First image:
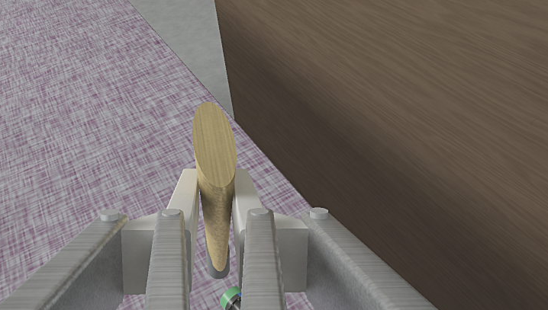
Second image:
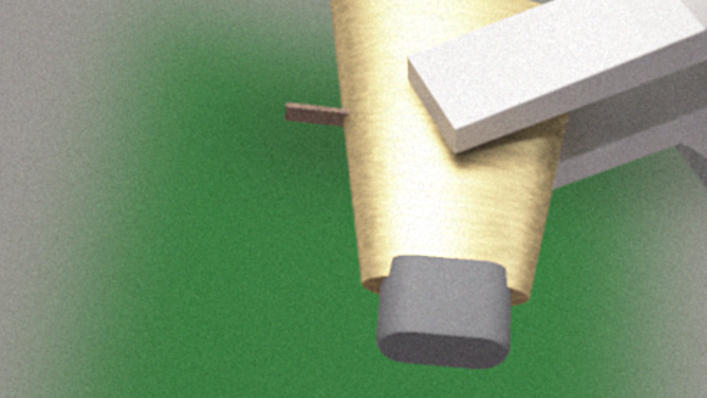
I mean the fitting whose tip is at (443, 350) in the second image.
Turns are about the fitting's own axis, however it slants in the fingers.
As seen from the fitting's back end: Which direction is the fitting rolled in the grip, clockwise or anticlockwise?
anticlockwise
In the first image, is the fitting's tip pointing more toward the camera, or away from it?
away
